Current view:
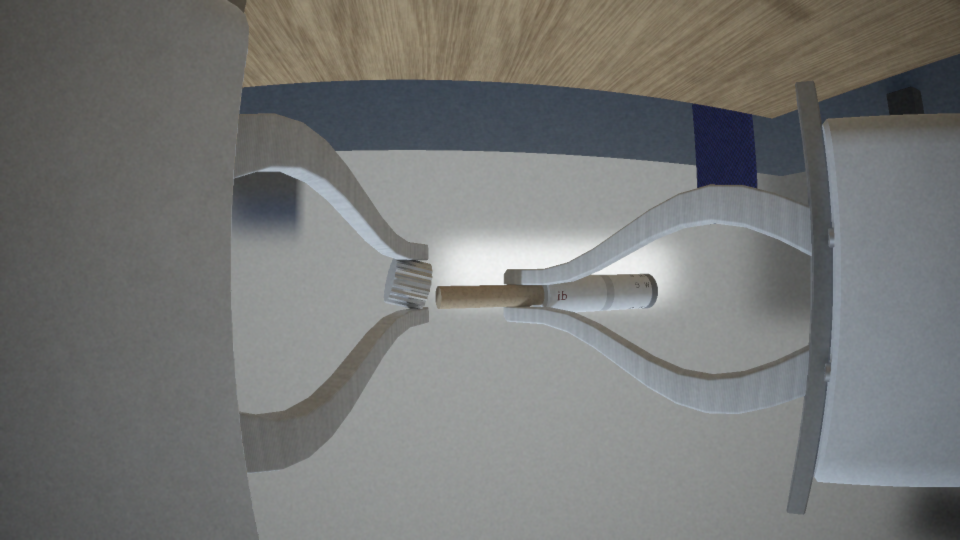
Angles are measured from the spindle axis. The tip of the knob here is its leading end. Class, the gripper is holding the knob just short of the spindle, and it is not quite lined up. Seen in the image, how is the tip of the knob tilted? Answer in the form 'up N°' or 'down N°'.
down 13°

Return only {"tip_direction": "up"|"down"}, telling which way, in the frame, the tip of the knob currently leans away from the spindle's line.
{"tip_direction": "down"}

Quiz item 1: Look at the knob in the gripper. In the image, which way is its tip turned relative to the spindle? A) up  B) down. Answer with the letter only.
B

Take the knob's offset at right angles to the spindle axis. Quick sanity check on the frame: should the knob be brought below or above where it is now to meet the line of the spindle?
Below

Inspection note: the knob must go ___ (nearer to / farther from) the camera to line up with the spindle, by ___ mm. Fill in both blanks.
Nearer to, 7.6 mm

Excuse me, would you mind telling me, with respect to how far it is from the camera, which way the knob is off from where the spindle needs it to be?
Too far from the camera
